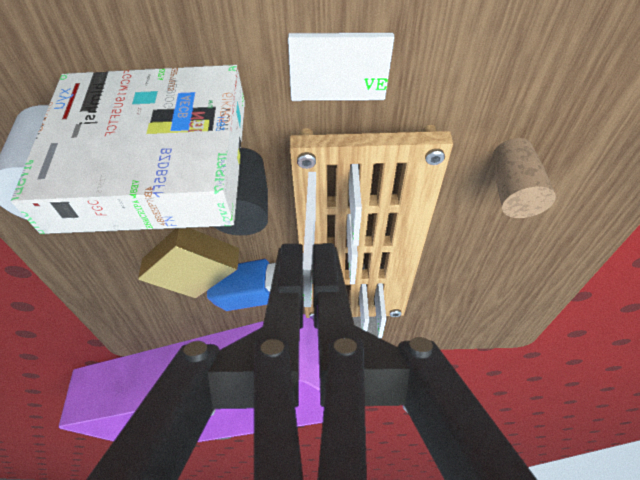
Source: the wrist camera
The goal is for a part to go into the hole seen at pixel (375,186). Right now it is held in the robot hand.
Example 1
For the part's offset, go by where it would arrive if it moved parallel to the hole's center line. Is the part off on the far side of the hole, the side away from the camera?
No
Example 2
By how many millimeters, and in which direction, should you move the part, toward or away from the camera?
30.4 mm away from the camera
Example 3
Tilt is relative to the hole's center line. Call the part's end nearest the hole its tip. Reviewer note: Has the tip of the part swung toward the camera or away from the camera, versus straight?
The tip has swung 2° toward the camera.
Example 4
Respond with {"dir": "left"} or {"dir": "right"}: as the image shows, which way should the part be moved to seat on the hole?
{"dir": "right"}
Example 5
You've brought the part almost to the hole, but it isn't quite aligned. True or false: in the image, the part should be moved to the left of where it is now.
False
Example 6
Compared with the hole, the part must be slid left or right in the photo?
Right
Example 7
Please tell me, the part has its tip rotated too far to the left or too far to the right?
Too far to the right.
